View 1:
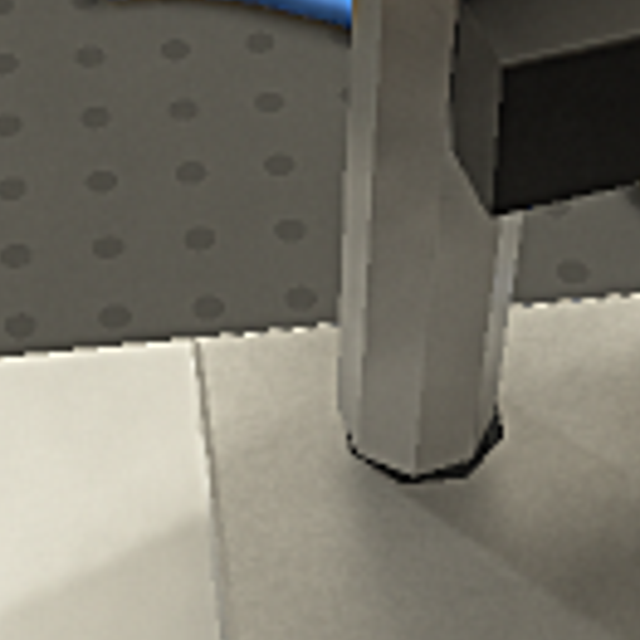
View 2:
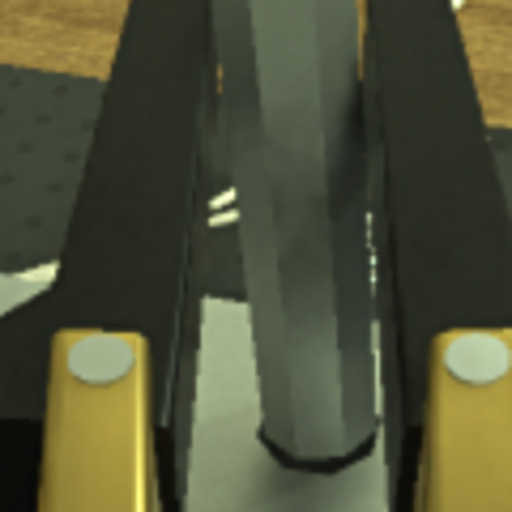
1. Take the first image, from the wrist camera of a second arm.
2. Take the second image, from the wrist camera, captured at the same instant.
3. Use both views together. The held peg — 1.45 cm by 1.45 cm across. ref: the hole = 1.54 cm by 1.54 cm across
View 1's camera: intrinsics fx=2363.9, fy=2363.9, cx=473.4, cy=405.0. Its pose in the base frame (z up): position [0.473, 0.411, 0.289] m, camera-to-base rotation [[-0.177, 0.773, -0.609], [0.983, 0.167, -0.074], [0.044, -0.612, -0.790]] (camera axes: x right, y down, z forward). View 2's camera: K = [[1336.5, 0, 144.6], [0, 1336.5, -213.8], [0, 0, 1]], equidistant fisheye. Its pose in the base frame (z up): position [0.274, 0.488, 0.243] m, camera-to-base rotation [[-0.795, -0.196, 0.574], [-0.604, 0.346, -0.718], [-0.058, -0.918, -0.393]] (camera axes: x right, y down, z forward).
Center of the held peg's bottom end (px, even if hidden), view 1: (415, 415)
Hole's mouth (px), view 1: (422, 419)
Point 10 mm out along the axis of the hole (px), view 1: (425, 355)
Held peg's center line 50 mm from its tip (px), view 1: (445, 78)
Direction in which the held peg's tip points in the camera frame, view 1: [-0.07, 0.56, 0.83]
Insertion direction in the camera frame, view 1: [-0.04, 0.61, 0.79]
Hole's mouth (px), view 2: (319, 427)
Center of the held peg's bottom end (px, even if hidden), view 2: (320, 420)
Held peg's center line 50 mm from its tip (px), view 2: (296, 128)
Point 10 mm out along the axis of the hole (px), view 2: (321, 379)
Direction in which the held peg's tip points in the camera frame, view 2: [0.13, 0.91, 0.38]
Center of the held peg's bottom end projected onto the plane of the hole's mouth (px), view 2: (320, 423)
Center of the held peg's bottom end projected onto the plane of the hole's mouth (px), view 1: (415, 419)
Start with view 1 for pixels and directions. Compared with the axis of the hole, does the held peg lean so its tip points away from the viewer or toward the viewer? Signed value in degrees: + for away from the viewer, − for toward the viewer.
+3.9
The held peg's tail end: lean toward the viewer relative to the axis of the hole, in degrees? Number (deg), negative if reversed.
+3.9
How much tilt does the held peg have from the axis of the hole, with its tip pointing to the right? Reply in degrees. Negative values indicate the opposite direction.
-1.6
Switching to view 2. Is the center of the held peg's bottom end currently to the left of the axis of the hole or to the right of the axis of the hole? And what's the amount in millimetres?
Right, 0.2 mm
